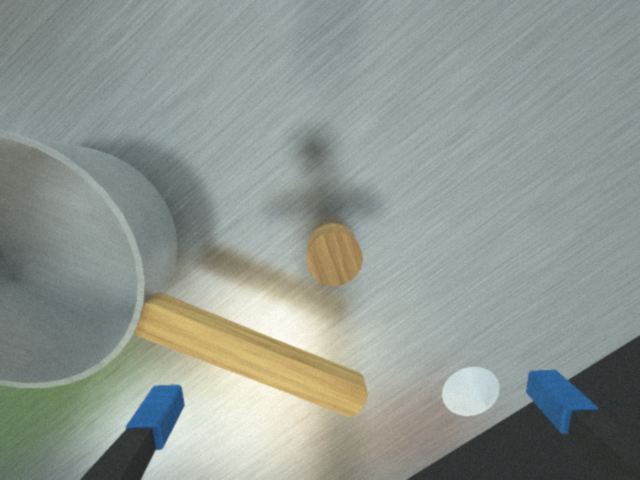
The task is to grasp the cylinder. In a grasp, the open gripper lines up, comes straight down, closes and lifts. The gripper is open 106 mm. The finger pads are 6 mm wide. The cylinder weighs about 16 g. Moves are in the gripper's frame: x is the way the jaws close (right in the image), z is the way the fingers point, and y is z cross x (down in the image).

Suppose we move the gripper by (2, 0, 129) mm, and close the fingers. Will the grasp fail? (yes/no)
no

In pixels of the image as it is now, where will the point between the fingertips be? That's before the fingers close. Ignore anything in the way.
(337, 259)
